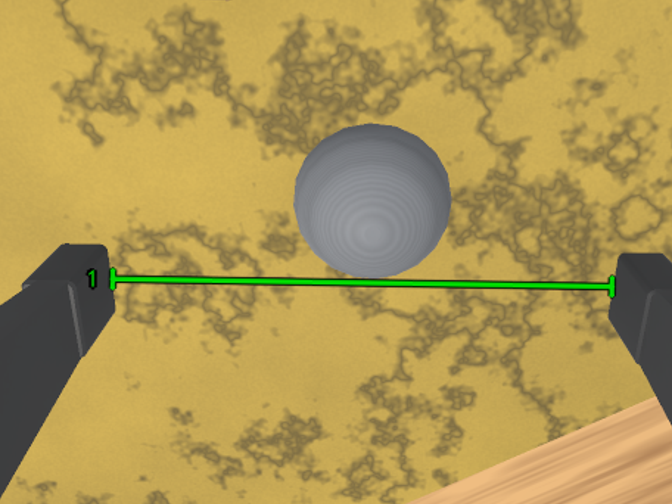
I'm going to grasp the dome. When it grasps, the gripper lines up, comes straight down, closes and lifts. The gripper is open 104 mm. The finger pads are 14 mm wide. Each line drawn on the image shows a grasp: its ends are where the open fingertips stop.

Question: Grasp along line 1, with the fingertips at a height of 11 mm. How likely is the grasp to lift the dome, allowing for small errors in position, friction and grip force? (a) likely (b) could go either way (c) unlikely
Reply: c
